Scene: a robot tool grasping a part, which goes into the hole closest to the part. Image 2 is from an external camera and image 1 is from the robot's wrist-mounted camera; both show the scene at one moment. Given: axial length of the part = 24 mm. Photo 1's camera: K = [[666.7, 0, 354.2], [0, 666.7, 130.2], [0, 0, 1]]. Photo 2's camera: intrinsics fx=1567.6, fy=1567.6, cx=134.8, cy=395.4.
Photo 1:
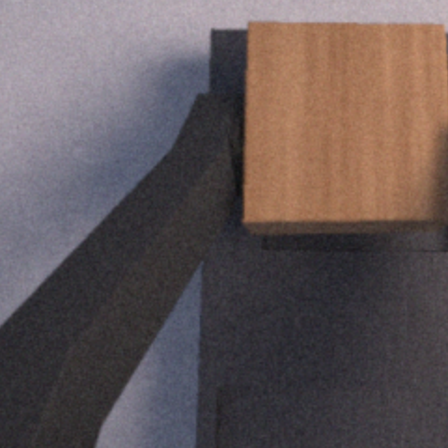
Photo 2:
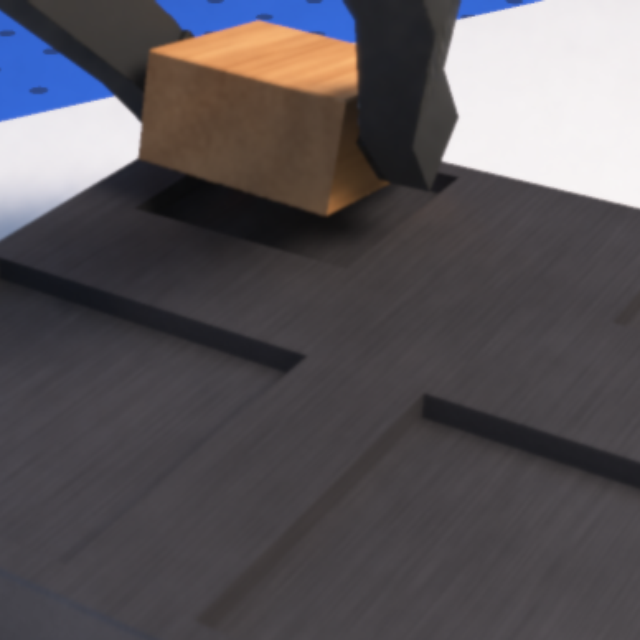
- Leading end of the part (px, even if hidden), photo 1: (343, 143)
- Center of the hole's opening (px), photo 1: (363, 151)
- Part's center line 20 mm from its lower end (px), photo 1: (347, 122)
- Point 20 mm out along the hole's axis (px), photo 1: (366, 144)
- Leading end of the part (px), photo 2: (281, 165)
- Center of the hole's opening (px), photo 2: (299, 192)
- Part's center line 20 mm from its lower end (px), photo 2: (295, 74)
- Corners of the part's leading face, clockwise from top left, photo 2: (140, 160), (244, 121), (417, 170), (325, 216)
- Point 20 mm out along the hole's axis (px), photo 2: (302, 105)
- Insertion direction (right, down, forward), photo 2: [0.02, 0.85, 0.53]
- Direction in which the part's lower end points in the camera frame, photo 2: [-0.10, 0.89, 0.44]
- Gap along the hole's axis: 4.6 mm
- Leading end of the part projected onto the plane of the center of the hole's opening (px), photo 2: (281, 184)
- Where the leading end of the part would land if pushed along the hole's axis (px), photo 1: (342, 145)

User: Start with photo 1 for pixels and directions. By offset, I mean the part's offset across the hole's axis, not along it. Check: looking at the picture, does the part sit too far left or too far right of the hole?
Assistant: Too far left

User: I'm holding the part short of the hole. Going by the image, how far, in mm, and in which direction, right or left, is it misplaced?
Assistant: 5.4 mm, left

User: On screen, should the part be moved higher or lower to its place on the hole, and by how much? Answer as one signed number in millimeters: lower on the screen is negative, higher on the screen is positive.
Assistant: -1.6 mm

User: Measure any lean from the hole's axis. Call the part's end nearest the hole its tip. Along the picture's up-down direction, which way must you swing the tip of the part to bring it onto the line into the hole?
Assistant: Upward

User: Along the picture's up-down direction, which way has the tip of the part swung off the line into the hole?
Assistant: Downward

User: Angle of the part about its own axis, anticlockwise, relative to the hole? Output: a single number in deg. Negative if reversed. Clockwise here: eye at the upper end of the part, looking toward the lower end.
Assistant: 1.3

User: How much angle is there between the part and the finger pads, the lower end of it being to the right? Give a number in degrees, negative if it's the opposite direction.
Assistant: -3.5

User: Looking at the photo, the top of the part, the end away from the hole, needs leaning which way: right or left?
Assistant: left
